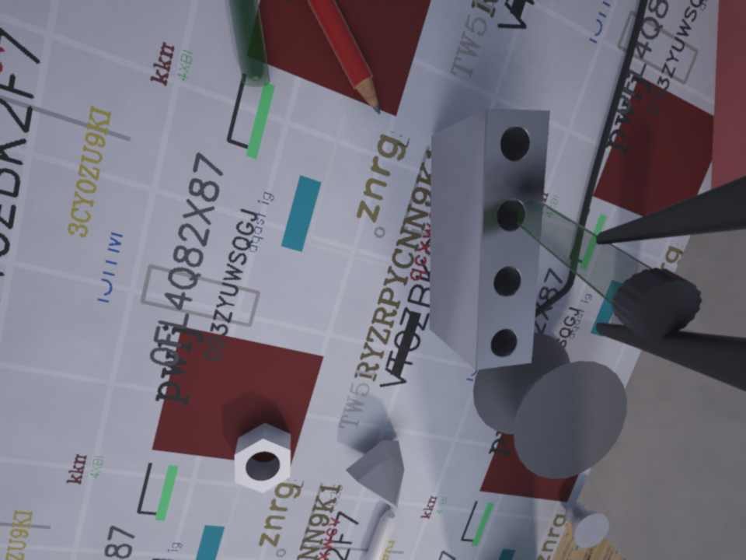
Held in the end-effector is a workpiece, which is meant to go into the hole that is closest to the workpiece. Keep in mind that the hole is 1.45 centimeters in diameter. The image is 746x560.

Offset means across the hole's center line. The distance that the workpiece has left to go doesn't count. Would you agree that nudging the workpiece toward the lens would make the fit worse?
No

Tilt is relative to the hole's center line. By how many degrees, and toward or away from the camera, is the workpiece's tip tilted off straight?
10.1 degrees, away from the camera.

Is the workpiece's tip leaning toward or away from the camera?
It's leaning away from the camera.

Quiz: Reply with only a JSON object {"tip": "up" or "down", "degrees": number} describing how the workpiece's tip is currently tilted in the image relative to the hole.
{"tip": "up", "degrees": 15.8}

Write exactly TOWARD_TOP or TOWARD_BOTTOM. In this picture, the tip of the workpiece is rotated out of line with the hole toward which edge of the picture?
TOWARD_TOP

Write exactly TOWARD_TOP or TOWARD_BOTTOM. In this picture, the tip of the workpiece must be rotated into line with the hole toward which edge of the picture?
TOWARD_BOTTOM
